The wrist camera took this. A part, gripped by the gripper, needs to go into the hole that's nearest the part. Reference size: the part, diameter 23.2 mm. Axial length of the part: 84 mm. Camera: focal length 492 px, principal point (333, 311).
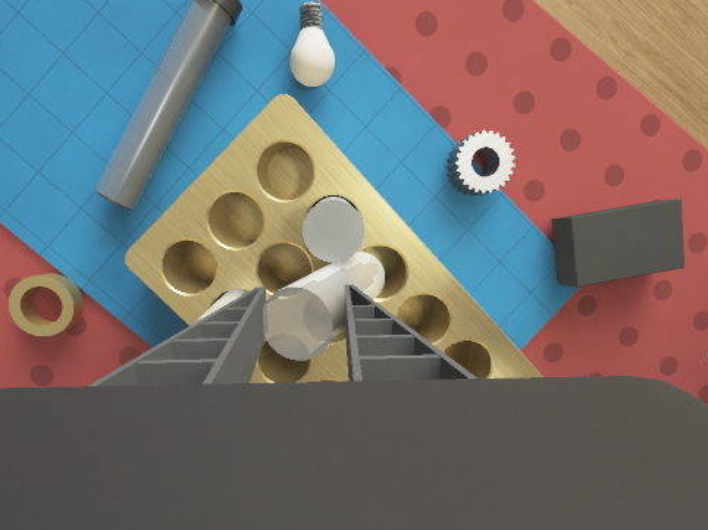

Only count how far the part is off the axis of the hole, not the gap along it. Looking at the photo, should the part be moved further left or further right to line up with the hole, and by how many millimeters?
Further right, 9.4 mm

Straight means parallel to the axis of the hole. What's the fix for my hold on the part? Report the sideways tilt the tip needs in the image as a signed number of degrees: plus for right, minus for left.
-17°
